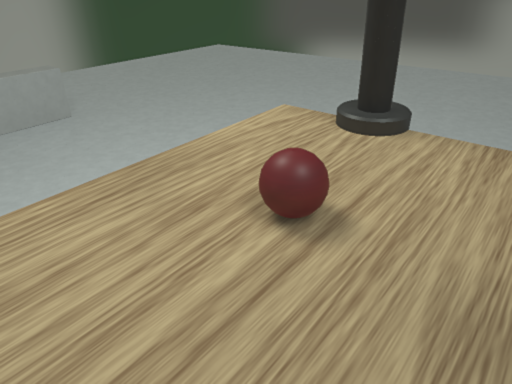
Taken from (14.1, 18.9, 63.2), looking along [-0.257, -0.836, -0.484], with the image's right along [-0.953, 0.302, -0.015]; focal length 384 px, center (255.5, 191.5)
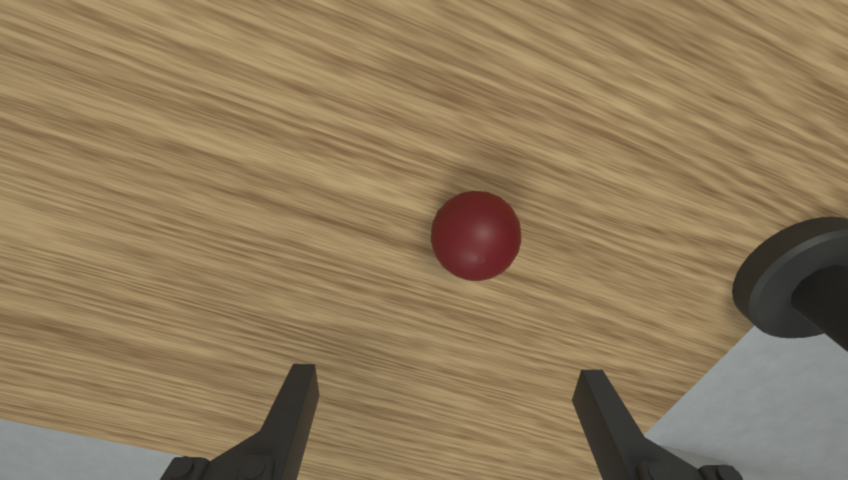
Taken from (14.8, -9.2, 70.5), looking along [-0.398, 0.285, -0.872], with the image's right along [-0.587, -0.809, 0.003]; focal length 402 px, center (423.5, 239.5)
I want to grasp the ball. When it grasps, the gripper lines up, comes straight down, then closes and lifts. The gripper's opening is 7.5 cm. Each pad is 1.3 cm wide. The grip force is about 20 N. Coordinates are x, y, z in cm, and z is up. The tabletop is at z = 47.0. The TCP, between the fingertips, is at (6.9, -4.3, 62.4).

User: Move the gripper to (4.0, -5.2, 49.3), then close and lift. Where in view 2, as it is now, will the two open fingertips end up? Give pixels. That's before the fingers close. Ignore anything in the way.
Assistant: (411, 226) and (536, 229)

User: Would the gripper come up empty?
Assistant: No.

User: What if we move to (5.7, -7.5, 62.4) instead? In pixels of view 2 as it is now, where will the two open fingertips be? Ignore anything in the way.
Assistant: (430, 356) and (697, 361)

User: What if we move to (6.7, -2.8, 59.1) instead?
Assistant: (310, 329) and (511, 333)
